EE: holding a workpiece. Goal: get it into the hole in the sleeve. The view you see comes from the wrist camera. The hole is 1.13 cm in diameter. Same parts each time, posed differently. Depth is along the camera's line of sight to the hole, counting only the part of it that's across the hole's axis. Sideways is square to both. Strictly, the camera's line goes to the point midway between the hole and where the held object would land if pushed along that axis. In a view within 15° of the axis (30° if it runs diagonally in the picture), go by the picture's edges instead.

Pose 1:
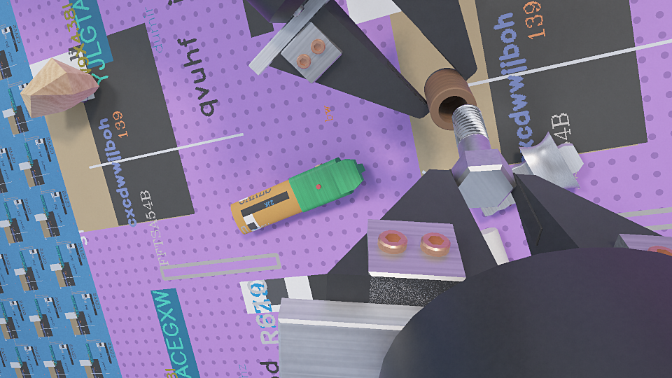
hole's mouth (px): [453, 109]
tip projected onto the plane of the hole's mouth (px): [455, 90]
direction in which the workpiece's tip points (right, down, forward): [0.06, -0.65, 0.76]

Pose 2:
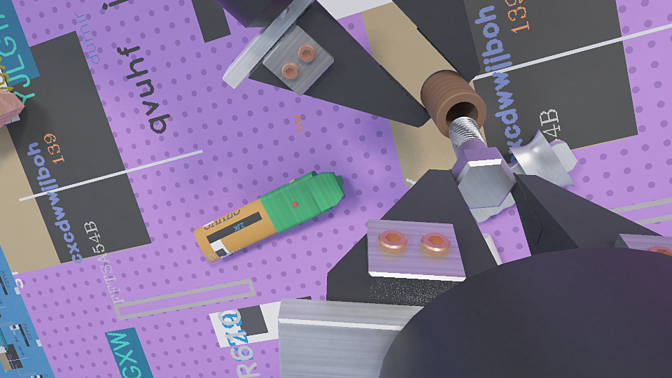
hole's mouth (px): [461, 117]
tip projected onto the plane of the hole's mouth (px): [459, 125]
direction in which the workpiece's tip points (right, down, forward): [0.05, -0.52, 0.85]

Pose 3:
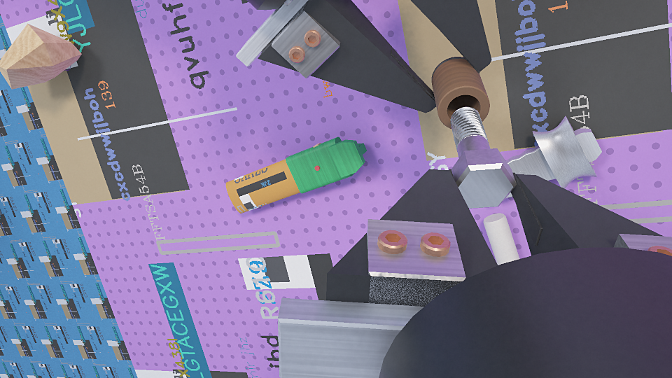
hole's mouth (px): [463, 109]
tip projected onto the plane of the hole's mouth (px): [462, 110]
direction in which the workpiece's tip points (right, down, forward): [0.05, -0.62, 0.78]

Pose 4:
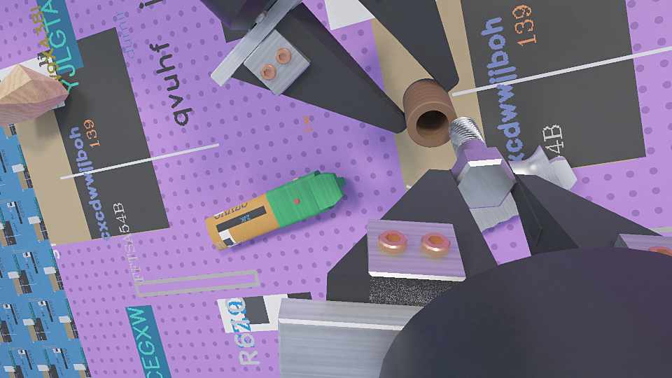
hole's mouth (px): [432, 125]
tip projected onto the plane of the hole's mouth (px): [460, 124]
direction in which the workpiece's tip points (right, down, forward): [0.05, -0.52, 0.85]

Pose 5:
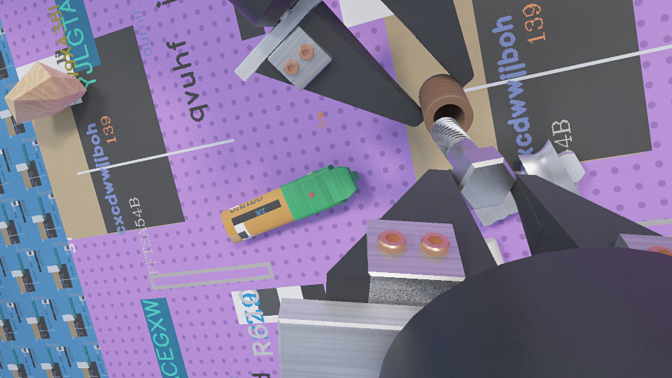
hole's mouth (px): [449, 118]
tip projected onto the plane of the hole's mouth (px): [439, 114]
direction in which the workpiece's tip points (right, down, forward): [-0.15, -0.51, 0.85]

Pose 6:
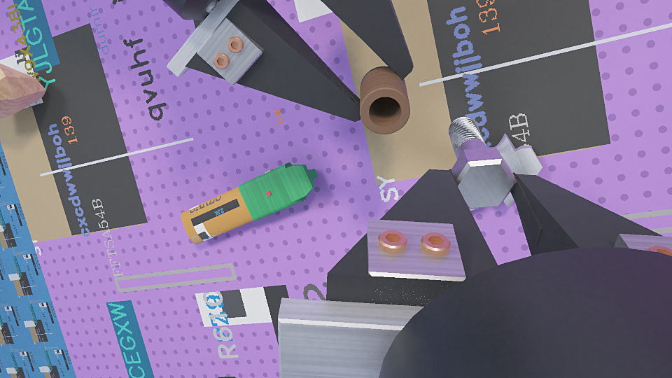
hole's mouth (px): [385, 112]
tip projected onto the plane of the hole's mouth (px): [459, 121]
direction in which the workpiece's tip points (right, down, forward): [0.05, -0.52, 0.85]

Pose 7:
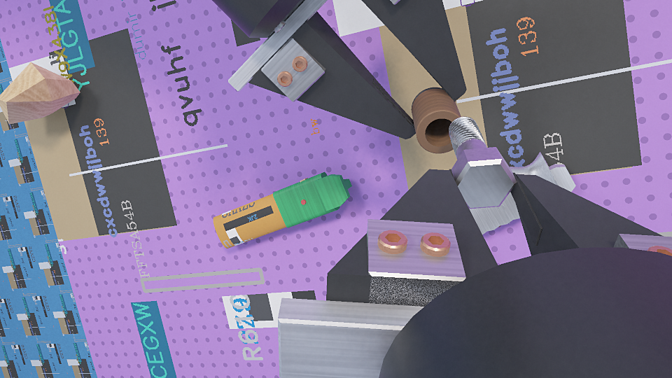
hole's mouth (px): [440, 132]
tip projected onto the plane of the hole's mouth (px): [457, 116]
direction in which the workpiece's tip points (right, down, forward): [0.05, -0.52, 0.85]

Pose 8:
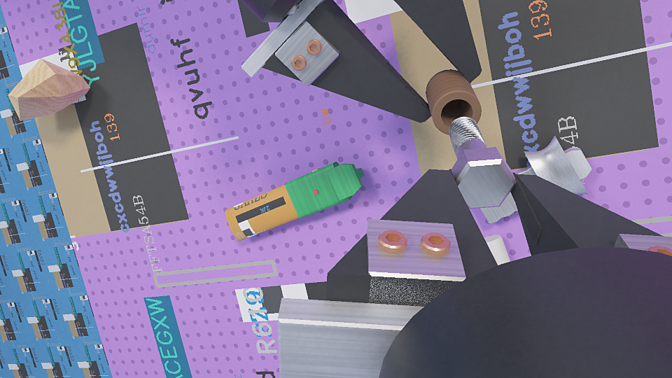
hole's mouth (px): [456, 113]
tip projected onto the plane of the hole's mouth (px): [456, 113]
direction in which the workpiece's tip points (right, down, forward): [0.05, -0.52, 0.85]
